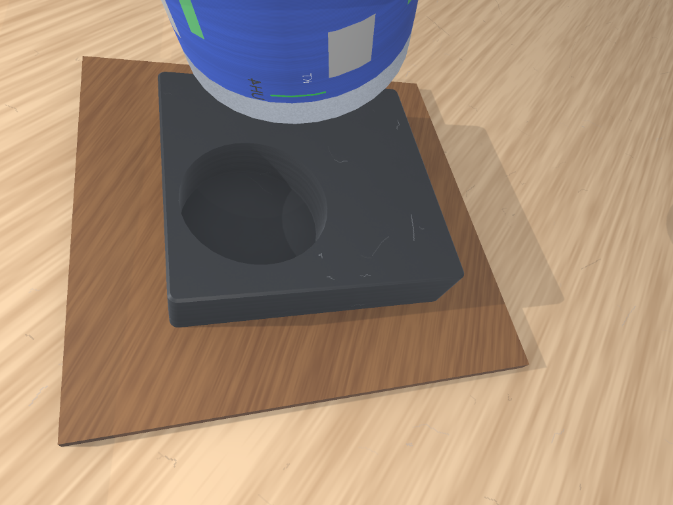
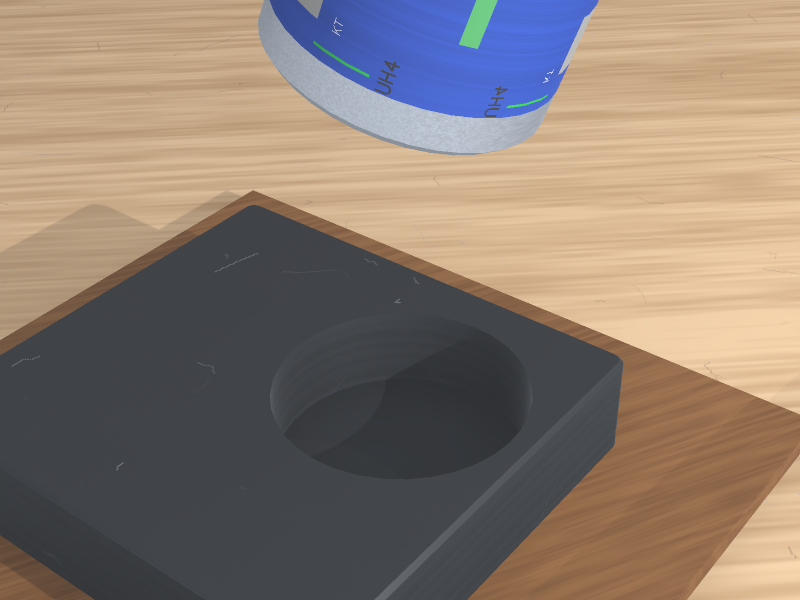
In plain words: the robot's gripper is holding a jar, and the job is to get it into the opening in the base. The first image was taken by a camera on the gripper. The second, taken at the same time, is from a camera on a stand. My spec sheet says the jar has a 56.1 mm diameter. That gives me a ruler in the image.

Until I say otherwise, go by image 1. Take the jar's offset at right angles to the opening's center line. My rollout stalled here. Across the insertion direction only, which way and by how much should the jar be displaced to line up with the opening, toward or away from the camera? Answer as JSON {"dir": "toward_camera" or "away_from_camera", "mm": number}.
{"dir": "away_from_camera", "mm": 1.8}
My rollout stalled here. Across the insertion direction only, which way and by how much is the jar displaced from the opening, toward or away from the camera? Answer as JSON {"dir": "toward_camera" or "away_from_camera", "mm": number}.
{"dir": "toward_camera", "mm": 1.8}
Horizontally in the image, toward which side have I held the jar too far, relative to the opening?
The right.
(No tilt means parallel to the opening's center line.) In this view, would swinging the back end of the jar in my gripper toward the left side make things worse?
Yes
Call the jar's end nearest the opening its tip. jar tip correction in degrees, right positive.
-14
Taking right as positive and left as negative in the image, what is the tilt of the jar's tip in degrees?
14°
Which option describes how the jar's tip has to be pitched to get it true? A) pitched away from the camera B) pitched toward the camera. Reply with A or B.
B
